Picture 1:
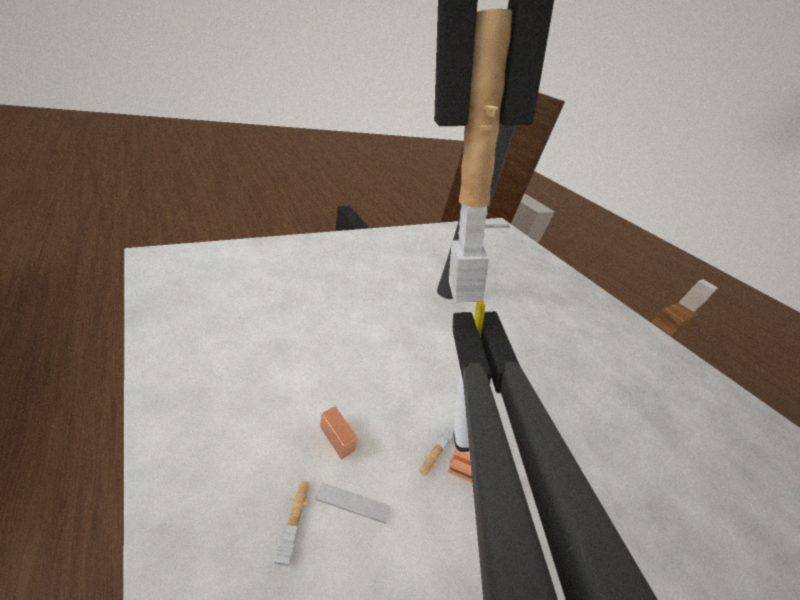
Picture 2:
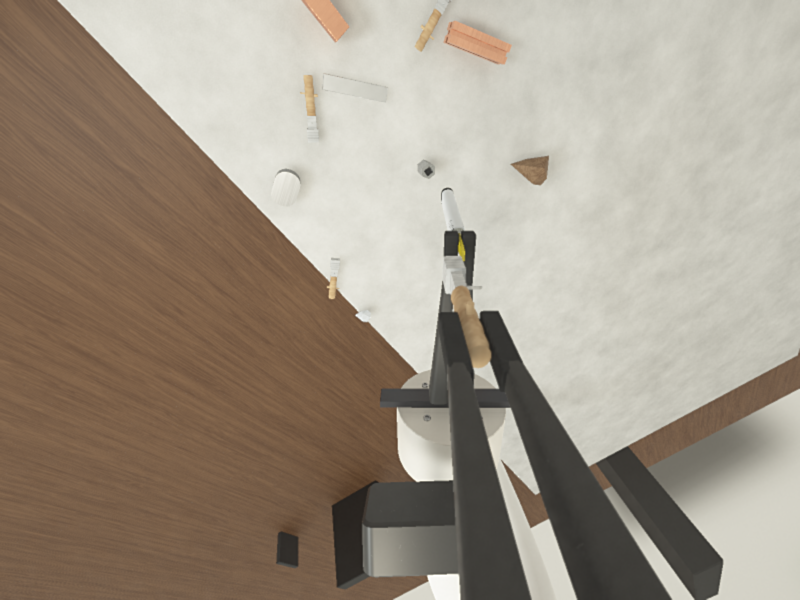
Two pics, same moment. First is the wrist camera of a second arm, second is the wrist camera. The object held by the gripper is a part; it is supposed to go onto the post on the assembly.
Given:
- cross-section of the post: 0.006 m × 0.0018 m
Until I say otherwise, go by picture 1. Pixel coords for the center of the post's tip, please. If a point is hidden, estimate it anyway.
[481, 299]

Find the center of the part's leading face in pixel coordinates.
[465, 291]

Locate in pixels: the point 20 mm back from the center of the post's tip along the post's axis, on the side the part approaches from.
[488, 248]

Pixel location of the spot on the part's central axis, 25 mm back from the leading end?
[472, 216]

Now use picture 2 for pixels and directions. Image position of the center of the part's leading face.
[451, 267]

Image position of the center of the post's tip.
[463, 256]

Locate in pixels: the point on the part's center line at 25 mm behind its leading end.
[458, 291]

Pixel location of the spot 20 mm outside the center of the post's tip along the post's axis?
[468, 277]

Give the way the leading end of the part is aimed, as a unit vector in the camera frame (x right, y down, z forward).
[-0.01, -0.49, 0.87]

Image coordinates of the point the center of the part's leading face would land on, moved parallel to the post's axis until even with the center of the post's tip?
[450, 261]

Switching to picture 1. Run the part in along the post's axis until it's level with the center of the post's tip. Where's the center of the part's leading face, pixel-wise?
[463, 305]

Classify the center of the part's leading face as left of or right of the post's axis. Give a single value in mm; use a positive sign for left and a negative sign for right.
6

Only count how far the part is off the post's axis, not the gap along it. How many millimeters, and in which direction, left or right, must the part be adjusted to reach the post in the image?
6 mm, right

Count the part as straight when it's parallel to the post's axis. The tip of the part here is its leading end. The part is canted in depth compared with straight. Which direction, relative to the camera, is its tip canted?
Toward the camera

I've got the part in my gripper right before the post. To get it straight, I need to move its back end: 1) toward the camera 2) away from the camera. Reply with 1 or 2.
1

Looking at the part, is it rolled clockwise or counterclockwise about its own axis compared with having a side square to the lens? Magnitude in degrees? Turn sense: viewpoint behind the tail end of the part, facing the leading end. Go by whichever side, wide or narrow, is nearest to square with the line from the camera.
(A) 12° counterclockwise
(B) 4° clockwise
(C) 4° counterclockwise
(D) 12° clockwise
A

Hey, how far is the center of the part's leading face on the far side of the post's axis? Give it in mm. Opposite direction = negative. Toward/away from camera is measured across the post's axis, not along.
-4

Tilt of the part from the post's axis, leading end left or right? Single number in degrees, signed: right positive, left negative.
0

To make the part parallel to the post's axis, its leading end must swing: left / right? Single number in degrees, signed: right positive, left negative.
0

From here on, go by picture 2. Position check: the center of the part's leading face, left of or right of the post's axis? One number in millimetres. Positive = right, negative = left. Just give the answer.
-7

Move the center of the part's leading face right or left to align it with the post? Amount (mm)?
7 mm right

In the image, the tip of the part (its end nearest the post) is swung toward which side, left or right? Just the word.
left
